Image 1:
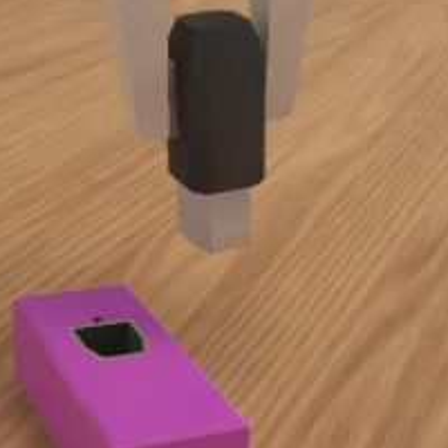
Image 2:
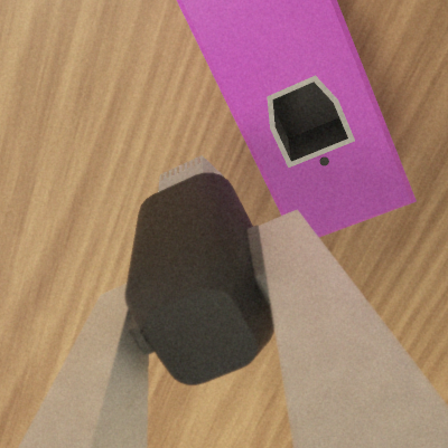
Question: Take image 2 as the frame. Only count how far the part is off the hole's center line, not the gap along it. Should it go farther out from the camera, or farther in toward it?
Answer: Farther in toward the camera, 6.7 mm.
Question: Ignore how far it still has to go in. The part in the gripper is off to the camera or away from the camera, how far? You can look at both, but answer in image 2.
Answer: Away from the camera, 6.7 mm.
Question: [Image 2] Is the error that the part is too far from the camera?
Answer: Yes
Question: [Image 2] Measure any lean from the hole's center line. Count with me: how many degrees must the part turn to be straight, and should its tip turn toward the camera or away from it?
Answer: 2.4 degrees, toward the camera.
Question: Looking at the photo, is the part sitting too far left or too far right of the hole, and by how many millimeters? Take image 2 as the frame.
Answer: Too far left, 21.9 mm
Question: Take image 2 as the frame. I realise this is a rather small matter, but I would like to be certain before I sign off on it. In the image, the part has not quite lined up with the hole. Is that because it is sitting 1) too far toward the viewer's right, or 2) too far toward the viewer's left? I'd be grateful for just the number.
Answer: 2
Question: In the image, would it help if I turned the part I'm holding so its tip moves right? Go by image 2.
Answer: Yes
